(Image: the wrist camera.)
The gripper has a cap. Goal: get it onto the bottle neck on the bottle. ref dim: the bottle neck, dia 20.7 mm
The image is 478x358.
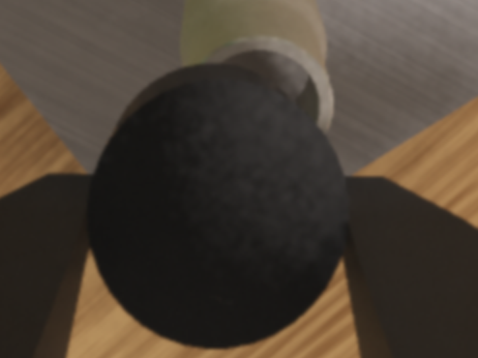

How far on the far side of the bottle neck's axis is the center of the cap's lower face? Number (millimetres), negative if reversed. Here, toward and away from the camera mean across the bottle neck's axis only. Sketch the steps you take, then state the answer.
Leading end at [211, 169], bottle neck at [258, 107]
Gap along the axis ≈ 14.7 mm
Pushed straight on, it lands at [213, 116]
Its miss has a component of 7.1 px away from the camera
Scale that way ≈ 6.71 px/mm
Offset = 7.1 / 6.71 = 1.1 mm
Answer: 1.1

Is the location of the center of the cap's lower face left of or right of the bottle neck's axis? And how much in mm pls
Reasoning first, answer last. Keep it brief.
Leading end at [211, 169], bottle neck at [258, 107]
Gap along the axis ≈ 14.7 mm
Pushed straight on, it lands at [213, 116]
Its miss has a component of 46.0 px left
Scale that way ≈ 7.24 px/mm
Offset = 46.0 / 7.24 = 6.4 mm
Answer: Left, 6.4 mm

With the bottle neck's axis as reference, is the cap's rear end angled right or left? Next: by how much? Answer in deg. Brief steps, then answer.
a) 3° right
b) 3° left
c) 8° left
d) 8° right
Leading end at [211, 169]
20 mm back along its center line: [218, 207]
If it were straight, that would be at [209, 269]
The difference has a component of 10.9 px right
At about 9.94 px/mm, that's 10.9 / 9.94 = 1.1 mm
Its rear end leans asin(1.1 / 20) = 3° that way, so its leading end points left
Answer: a

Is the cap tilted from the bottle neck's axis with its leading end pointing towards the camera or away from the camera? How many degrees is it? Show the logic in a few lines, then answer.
If it were straight, the cap would be seen about 29° from end-on
It's seen about 11° from end-on
Its rear end leans 29 - 11 = 18° towards the camera, so its leading end points away from the camera
Answer: Away, 18°

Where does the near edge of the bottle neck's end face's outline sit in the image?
[257, 39]

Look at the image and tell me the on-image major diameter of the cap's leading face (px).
216 px

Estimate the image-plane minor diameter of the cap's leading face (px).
209 px

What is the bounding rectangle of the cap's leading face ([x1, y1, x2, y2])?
[105, 62, 316, 278]

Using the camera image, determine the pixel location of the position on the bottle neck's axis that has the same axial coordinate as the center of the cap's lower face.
[263, 159]

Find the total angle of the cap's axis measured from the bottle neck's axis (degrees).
18°
